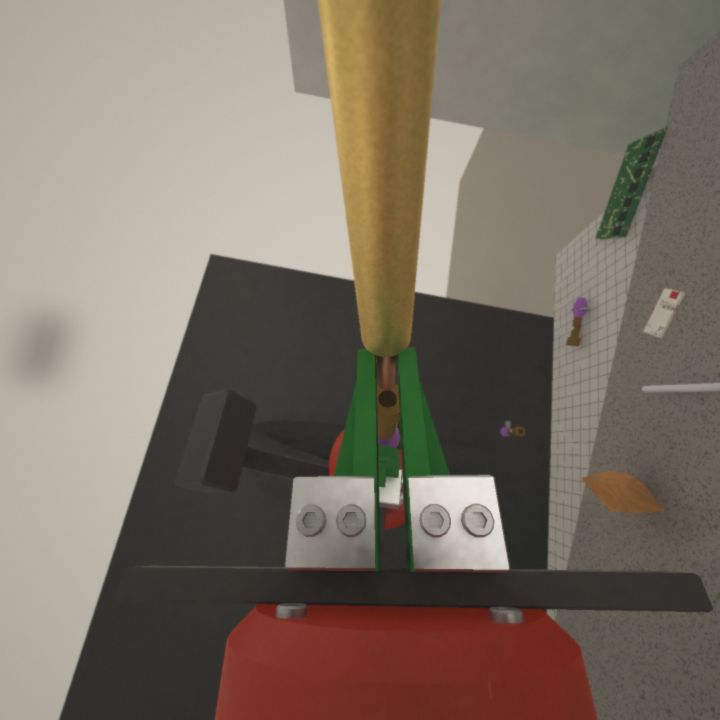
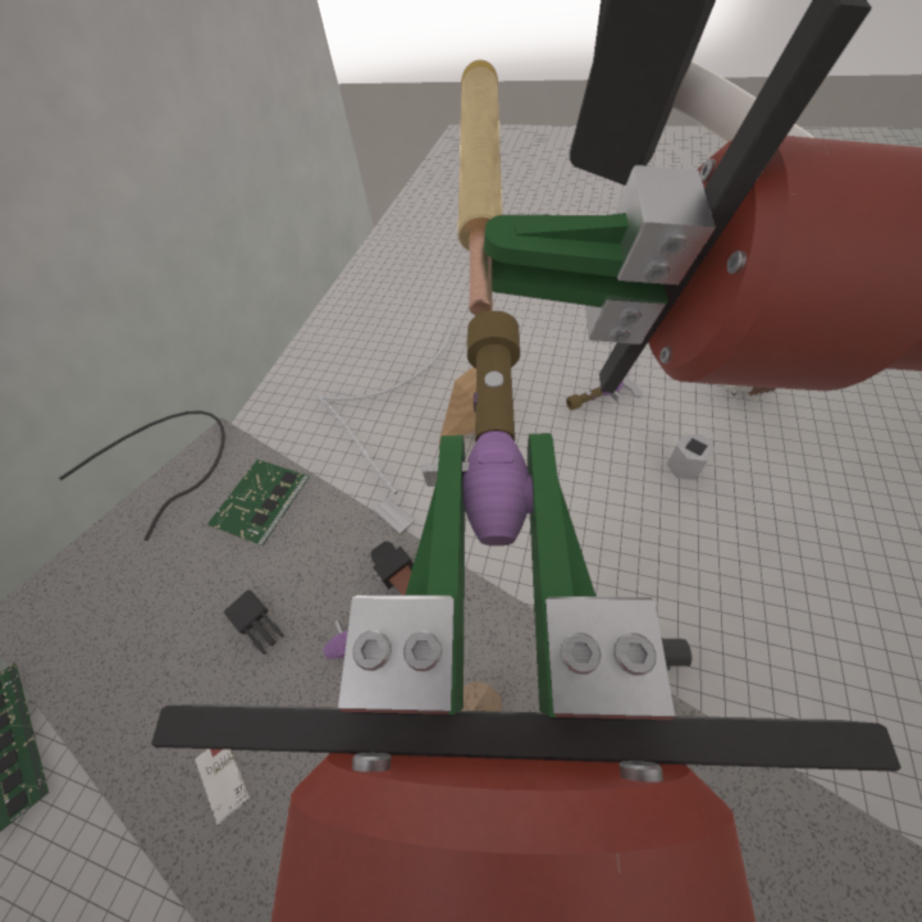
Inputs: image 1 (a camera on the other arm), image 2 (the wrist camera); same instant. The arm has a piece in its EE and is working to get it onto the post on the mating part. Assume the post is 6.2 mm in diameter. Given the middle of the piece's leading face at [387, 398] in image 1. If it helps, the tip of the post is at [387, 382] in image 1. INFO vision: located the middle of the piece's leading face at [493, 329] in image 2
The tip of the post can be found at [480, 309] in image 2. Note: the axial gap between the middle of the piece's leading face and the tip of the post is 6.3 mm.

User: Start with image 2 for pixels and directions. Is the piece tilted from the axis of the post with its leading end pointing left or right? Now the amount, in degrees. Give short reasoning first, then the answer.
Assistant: Leading end at [493, 329]
50 mm back along its center line: [496, 515]
If it were straight, that would be at [496, 518]
The difference has a component of 0.3 px left
At about 4.91 px/mm, that's 0.3 / 4.91 = 0.1 mm
Its rear end leans asin(0.1 / 50) = 0° that way
=> 0 degrees

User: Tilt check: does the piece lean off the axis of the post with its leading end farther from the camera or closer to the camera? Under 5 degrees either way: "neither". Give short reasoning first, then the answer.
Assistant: If it were straight, the piece would be seen about 49° from end-on
It's seen about 46° from end-on
Its rear end leans 49 - 46 = 3° closer to the camera, so its leading end points farther from the camera
=> neither
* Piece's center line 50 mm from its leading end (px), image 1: [384, 441]
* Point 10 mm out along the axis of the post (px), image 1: [387, 395]
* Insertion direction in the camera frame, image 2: [0.01, -0.91, 0.42]
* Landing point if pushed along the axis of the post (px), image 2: [492, 310]
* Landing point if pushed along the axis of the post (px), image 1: [387, 391]

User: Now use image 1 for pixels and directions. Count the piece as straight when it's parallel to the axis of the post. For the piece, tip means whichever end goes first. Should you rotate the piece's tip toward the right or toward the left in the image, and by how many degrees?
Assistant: Toward the left, 2°

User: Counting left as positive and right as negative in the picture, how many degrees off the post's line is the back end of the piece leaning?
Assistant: 2°
